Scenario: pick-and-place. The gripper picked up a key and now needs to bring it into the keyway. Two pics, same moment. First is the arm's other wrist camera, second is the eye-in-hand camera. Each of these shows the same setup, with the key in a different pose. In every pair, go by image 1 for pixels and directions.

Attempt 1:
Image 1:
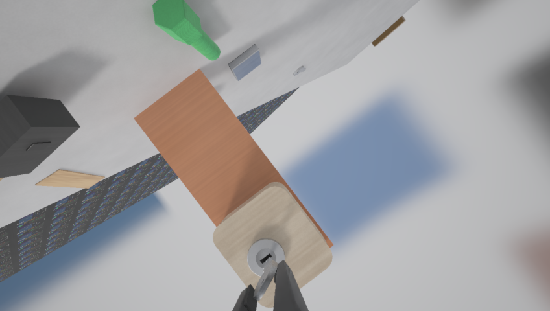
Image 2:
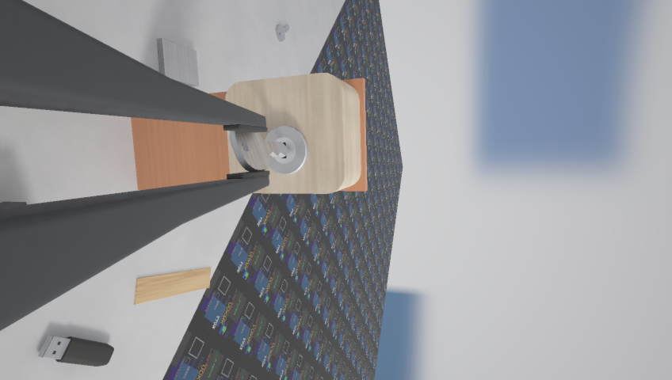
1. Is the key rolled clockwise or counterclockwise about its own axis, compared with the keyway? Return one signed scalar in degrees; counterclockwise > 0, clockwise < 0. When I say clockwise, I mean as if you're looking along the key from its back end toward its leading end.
22
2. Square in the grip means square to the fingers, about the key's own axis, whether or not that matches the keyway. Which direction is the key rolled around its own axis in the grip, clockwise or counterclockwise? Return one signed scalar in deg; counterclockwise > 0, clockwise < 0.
22
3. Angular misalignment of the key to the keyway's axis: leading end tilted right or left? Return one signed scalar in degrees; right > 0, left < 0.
1
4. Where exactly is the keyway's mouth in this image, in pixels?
(265, 258)
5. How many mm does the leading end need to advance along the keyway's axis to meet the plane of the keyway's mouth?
1.8 mm

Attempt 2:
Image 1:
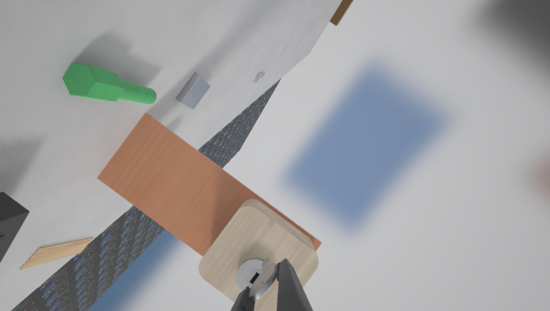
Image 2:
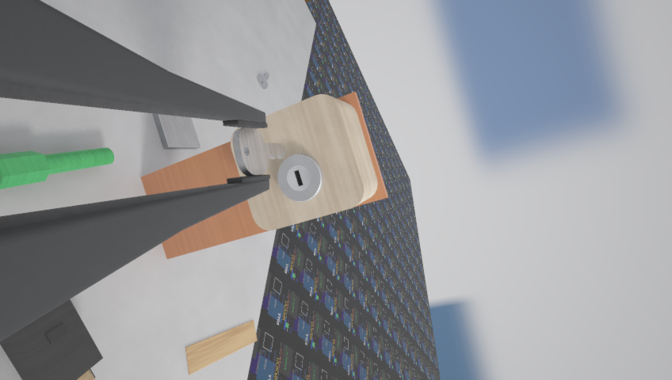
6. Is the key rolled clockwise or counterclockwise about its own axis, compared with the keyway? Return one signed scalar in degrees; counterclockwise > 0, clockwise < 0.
-7
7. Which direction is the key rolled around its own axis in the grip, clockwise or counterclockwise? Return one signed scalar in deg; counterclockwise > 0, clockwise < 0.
10
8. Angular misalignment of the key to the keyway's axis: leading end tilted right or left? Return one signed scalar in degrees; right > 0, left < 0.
0
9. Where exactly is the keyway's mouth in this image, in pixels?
(254, 278)
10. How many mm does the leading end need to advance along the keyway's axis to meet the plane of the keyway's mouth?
4.5 mm

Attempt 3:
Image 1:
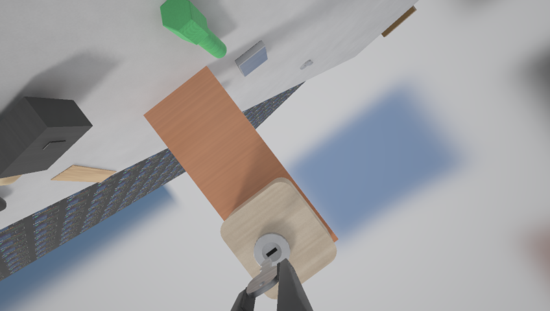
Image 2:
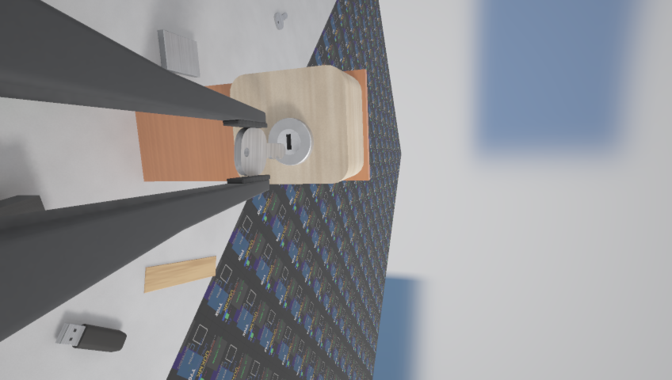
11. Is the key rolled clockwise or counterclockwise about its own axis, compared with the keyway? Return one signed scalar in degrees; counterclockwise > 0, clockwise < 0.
-6
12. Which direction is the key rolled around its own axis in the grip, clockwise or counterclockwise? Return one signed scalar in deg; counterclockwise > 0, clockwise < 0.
-6
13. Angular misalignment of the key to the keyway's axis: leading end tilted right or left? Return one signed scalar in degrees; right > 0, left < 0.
-1
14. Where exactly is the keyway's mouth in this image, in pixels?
(271, 252)
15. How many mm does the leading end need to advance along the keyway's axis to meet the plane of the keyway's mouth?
7.9 mm

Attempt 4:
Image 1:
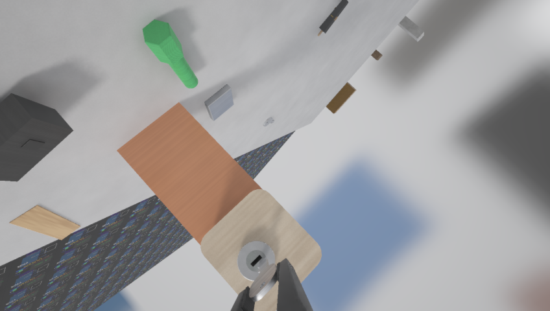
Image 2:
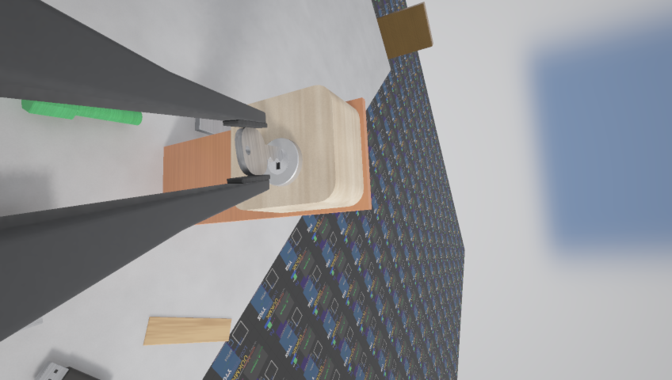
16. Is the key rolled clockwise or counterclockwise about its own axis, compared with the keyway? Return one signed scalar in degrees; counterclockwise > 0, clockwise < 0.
2
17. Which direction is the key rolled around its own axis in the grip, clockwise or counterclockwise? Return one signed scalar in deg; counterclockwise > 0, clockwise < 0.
7
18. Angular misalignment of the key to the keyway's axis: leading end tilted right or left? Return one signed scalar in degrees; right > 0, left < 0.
-1
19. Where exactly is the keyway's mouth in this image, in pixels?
(256, 260)
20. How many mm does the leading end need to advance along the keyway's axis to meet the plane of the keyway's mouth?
1.1 mm

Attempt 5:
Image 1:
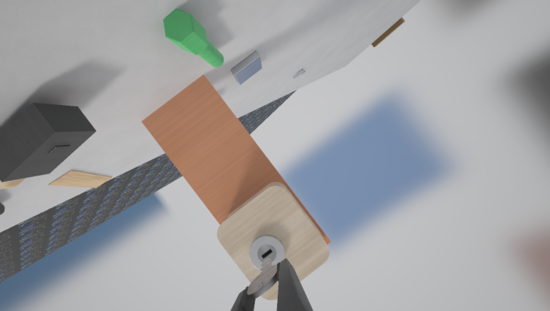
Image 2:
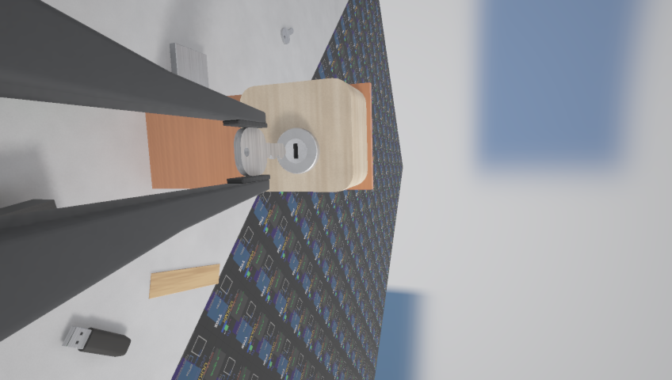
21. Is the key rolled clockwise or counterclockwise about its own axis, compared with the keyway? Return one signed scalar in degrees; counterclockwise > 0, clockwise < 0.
0
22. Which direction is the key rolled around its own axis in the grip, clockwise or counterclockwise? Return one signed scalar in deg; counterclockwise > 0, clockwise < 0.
0
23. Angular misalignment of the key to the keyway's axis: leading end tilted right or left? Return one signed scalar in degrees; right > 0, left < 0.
0
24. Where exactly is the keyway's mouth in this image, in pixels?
(266, 253)
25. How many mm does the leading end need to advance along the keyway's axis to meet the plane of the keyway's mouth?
14.8 mm
